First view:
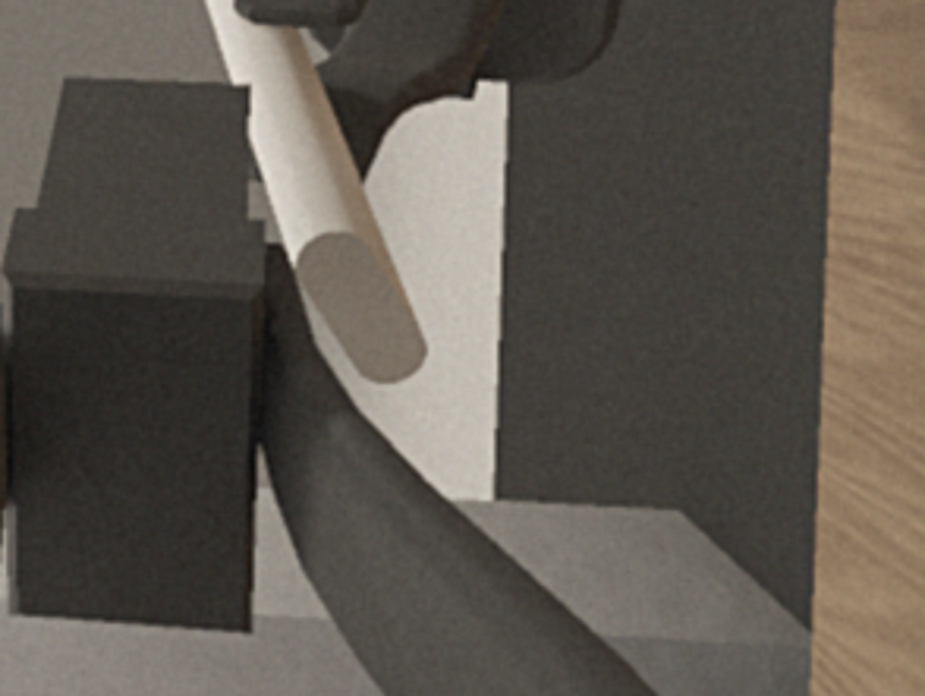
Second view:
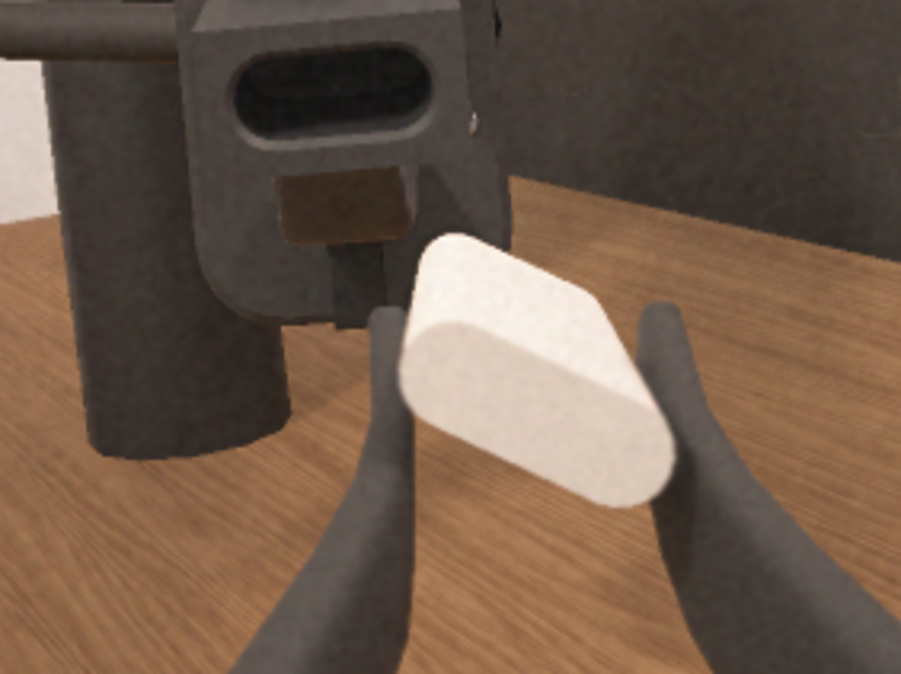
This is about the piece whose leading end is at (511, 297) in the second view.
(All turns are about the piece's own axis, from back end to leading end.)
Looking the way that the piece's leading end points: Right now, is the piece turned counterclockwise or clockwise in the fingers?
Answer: Clockwise

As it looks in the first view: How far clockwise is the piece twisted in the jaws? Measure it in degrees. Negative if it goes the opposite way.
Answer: -26

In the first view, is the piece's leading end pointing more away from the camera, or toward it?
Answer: Toward

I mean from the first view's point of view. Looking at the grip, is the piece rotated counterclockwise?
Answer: Yes

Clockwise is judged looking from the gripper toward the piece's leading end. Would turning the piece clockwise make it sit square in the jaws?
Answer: No
